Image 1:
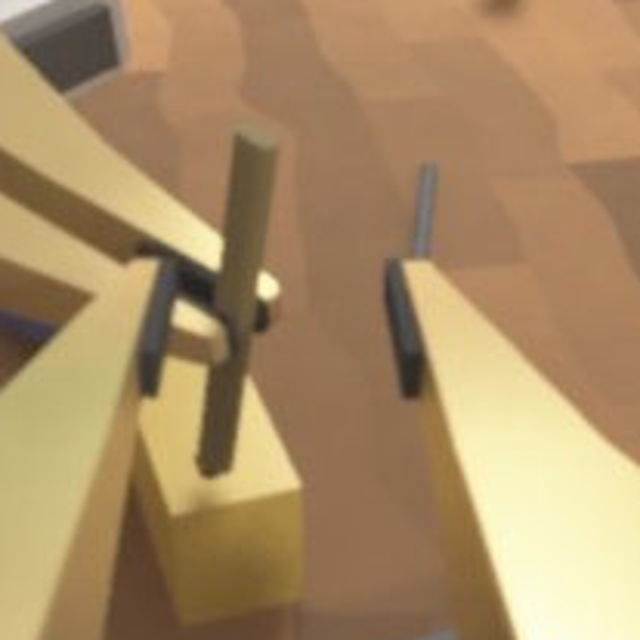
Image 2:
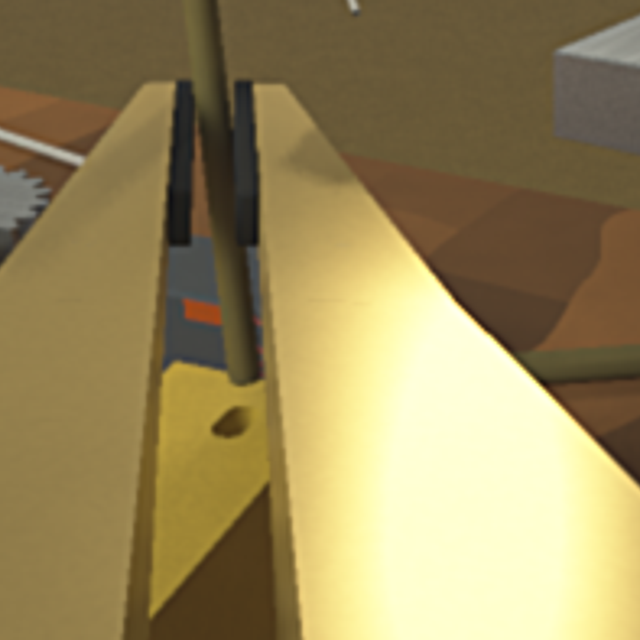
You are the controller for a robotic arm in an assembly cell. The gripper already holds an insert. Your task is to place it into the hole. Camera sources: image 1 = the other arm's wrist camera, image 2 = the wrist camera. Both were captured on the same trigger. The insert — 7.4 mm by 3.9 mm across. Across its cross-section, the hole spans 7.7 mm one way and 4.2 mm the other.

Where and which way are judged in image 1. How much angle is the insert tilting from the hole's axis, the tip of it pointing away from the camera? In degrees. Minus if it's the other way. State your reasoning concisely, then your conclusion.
If it were straight, the insert would be seen about 46° from end-on
It's seen about 44° from end-on
Its rear end leans 46 - 44 = 2° towards the camera, so its tip points away from the camera
Final answer: 2
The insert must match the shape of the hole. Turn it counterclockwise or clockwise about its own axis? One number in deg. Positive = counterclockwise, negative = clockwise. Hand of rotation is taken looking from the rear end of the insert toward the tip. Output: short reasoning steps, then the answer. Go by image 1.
Across its tip, its midline runs from (200, 450) to (229, 474)
Matched to the hole, that would run from (209, 447) to (220, 477)
So it's rolled about 28° counterclockwise
Final answer: -28
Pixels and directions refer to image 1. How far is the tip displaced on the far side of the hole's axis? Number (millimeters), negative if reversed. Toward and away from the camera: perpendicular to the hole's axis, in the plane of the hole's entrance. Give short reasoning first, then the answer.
Image 1: tip at (215, 462), hole at (207, 464)
Image 2: tip at (245, 374), hole at (235, 421)
Let g be the gap along the axis, d the offset away from image 1's camera, and s the offset to the right in image 1
s ≈ 1.3 mm
In image 1 it looks 0.4 mm out along the axis: 0.72 g + 0.69 d = 0.4
In image 2 it looks 5.4 mm out along the axis: 0.87 g - 0.37 d + 0.33 s = 5.4
Solving: g = 4.1 mm, d = -3.7 mm
Final answer: -3.7
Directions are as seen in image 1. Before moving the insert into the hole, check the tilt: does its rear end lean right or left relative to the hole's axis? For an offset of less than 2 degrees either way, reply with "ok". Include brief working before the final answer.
Tip at (215, 462)
50 mm back along its center line: (245, 226)
If it were straight, that would be at (202, 218)
The difference has a component of 42.4 px right
At about 6.78 px/mm, that's 42.4 / 6.78 = 6.3 mm
Its rear end leans asin(6.3 / 50) = 7° that way, so its tip points left
Final answer: Right
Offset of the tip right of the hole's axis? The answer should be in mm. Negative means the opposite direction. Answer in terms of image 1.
1.3
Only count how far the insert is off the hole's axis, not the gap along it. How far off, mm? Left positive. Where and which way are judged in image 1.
-1.3 mm
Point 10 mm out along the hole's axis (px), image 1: (205, 423)
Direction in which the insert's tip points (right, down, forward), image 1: [-0.12, 0.83, 0.55]
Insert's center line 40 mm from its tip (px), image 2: (206, 47)
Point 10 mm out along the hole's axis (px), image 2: (231, 344)
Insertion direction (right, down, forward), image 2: [0.05, 0.97, 0.24]
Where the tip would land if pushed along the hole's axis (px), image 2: (246, 405)
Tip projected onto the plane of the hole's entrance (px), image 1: (215, 478)
